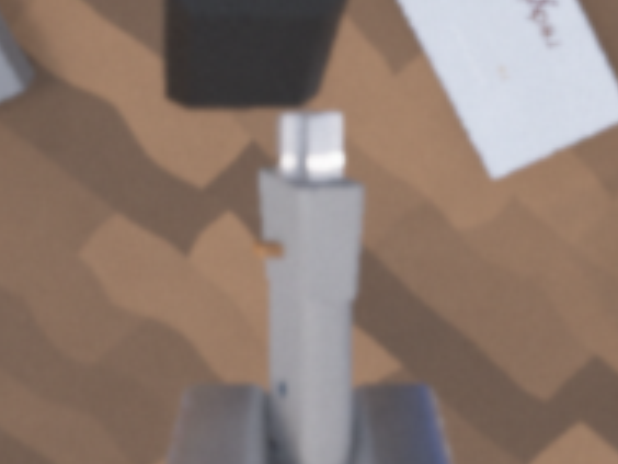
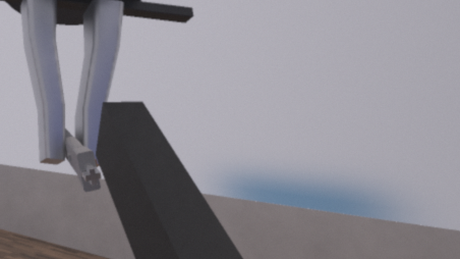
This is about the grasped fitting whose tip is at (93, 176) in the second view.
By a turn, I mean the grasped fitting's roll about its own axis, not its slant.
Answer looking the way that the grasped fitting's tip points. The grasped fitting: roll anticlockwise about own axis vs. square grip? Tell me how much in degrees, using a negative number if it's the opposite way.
-18

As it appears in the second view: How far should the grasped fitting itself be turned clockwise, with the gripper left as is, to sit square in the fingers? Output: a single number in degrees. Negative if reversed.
18

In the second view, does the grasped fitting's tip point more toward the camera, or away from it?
toward
